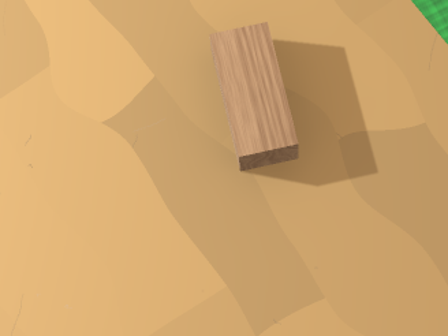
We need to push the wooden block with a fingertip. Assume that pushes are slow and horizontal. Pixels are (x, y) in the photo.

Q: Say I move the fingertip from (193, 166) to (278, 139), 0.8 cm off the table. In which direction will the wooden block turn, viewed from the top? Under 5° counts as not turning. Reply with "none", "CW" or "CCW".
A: CCW
